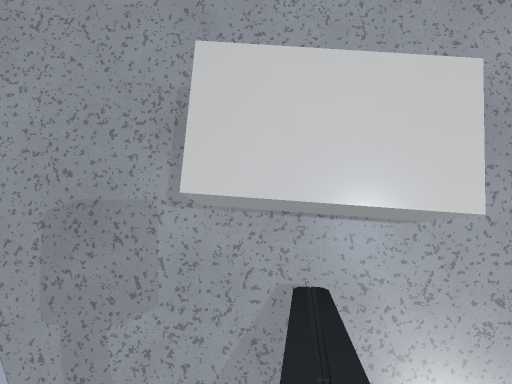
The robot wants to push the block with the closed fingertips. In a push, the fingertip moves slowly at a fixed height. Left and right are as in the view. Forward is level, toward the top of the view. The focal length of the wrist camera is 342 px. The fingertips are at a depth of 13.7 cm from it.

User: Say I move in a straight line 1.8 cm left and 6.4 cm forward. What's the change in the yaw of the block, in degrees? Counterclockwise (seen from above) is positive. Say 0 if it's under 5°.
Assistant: -30

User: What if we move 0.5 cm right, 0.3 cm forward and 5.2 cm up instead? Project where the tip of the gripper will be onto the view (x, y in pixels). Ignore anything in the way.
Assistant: (358, 312)
